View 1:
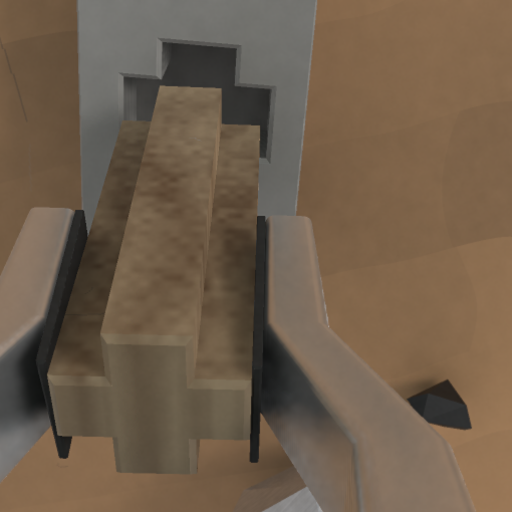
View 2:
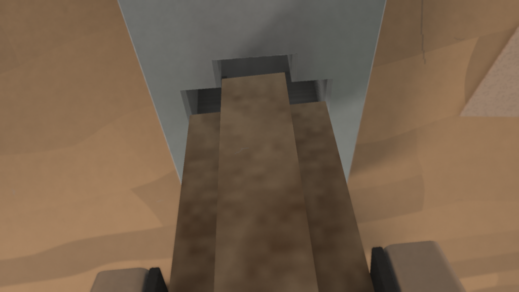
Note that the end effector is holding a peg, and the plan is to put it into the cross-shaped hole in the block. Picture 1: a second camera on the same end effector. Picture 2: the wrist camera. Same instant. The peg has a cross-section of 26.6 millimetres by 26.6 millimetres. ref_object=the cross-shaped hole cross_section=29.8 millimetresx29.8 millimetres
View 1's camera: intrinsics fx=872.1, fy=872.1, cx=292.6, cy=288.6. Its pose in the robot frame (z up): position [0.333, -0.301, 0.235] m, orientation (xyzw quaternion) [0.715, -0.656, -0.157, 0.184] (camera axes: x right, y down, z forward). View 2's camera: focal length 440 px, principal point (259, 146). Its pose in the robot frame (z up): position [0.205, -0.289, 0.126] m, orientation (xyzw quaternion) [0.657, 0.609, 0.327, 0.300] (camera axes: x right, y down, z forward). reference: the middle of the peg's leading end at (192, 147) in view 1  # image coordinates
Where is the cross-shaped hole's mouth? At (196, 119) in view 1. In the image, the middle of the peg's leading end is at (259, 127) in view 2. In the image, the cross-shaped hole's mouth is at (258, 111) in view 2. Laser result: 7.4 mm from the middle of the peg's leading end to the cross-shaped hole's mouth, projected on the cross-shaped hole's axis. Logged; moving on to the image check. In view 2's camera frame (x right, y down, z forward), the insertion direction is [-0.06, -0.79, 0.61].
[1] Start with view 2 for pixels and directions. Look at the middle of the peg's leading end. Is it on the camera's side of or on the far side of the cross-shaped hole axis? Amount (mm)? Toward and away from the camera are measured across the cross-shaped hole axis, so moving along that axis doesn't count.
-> 3 mm to the camera's side
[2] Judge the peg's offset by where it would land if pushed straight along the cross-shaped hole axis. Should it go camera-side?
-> No.
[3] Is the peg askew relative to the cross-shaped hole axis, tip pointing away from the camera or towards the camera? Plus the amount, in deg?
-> 11° away
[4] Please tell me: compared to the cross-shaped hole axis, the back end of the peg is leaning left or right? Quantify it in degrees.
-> 1° left
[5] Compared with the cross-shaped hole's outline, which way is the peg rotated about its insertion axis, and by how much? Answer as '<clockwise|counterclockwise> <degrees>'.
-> counterclockwise 3
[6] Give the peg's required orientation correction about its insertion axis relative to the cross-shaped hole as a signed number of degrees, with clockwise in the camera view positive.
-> 3°
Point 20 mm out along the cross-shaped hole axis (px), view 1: (187, 152)
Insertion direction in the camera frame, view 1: [-0.02, -0.47, 0.88]
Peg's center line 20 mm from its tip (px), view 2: (264, 202)
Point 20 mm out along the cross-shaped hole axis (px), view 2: (264, 188)
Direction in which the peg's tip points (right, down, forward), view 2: [-0.04, -0.67, 0.74]
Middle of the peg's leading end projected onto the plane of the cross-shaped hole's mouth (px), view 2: (257, 101)
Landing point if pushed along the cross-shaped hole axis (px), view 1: (195, 135)
